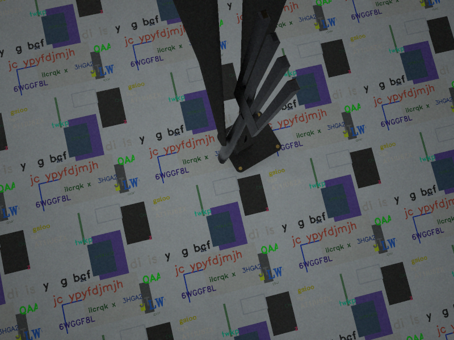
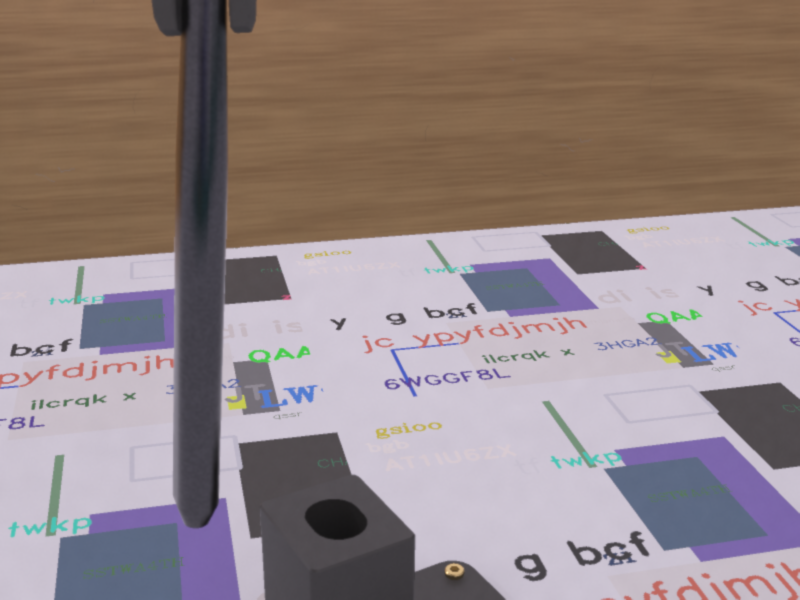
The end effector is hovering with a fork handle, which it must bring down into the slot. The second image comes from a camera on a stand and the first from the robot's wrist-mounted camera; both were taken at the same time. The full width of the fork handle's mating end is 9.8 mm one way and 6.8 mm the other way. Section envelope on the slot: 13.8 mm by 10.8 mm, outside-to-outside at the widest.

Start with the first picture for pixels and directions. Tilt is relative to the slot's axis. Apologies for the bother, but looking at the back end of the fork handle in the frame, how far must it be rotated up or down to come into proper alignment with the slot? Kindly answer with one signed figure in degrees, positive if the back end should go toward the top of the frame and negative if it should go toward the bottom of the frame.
-2°
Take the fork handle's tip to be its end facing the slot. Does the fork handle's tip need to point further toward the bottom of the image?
No
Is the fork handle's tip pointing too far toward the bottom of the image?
Yes
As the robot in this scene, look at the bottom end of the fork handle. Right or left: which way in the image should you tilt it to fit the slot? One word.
right
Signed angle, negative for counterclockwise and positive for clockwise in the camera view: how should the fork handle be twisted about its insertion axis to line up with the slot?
-8°
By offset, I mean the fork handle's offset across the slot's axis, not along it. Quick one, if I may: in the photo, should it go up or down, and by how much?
Up, 26 mm
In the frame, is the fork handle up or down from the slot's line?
It's down from the line in the frame.
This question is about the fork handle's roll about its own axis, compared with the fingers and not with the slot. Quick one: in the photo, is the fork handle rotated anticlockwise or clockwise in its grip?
It's rotated anticlockwise in its grip.
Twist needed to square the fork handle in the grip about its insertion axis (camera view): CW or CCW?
CW
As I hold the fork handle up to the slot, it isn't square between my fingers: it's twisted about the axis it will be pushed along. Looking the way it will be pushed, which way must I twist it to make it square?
Clockwise
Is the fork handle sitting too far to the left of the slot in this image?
Yes
